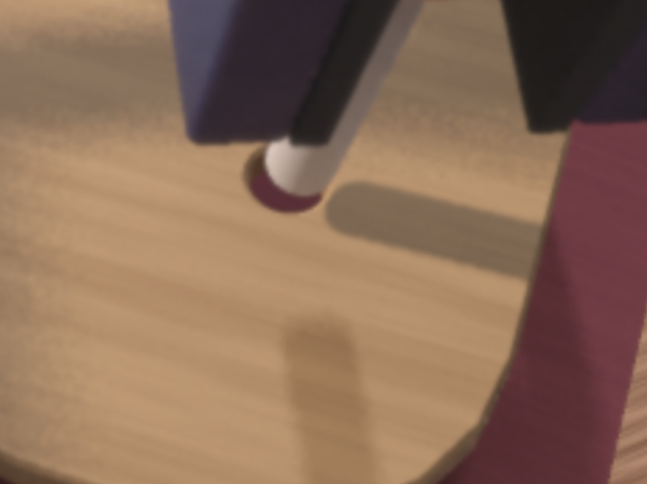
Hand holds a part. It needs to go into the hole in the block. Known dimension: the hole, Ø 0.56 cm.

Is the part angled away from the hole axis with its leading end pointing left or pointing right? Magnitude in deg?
Left, 6 deg
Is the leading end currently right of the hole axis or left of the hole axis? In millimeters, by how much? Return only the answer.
Right, 1 mm
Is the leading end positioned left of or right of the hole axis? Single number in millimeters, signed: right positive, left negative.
1
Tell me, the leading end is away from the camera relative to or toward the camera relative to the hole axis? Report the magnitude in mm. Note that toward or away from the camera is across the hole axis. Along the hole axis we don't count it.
Toward, 2 mm
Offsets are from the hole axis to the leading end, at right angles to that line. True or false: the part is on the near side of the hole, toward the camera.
True
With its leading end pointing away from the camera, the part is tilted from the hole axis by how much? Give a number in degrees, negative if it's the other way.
9
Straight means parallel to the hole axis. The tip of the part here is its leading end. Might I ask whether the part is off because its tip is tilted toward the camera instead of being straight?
No
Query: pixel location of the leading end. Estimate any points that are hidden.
(301, 163)
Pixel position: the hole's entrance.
(288, 178)
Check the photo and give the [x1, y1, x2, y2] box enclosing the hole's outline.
[248, 145, 328, 211]
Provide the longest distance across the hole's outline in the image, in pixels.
81 px
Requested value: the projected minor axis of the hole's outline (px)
65 px
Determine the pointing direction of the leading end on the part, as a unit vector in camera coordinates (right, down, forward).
[0.02, 0.42, 0.91]
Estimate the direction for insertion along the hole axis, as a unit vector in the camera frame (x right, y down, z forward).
[0.08, 0.57, 0.82]
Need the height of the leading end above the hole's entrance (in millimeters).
5 mm
